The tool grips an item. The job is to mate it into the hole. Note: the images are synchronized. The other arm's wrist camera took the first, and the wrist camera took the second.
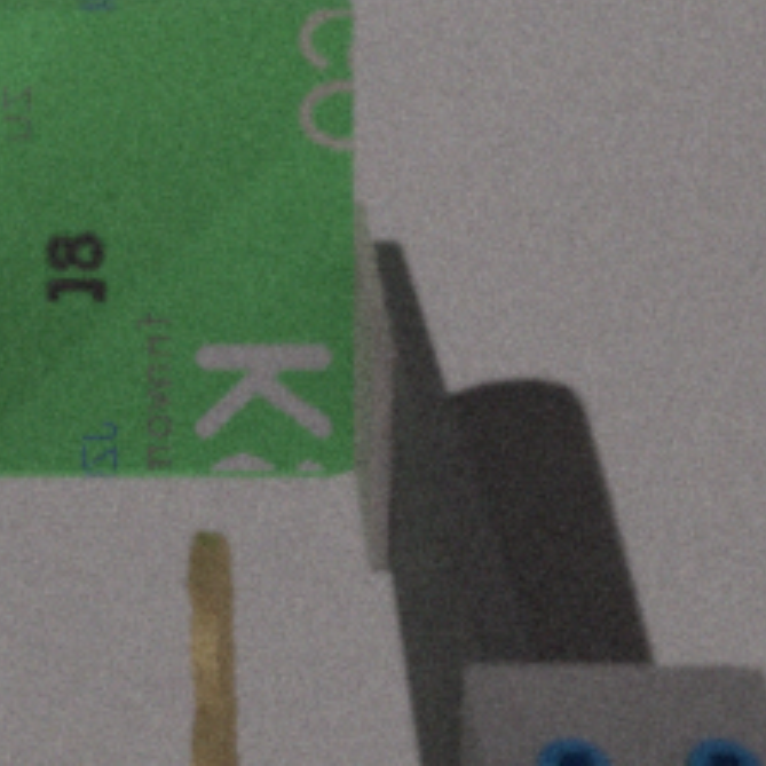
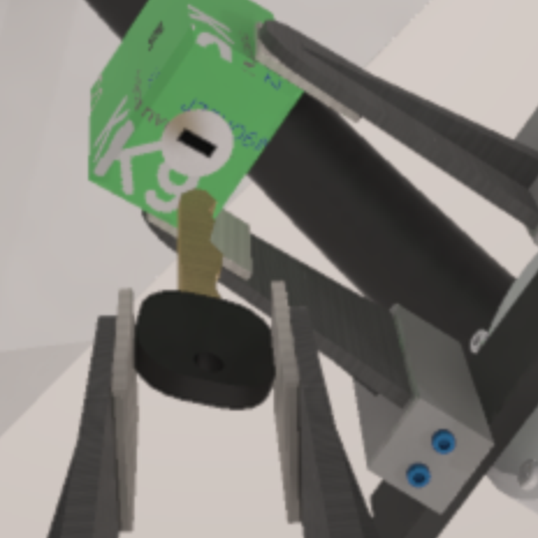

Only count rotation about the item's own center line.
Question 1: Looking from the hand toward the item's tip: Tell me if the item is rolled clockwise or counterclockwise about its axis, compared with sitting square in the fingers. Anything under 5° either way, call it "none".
clockwise
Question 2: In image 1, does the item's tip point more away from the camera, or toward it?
toward
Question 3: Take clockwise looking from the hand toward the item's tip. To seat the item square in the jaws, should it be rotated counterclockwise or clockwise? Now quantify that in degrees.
counterclockwise, 16°
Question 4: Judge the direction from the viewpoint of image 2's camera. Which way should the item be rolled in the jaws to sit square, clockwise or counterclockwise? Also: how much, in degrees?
counterclockwise, 16°
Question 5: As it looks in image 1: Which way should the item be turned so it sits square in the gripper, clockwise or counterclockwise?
clockwise
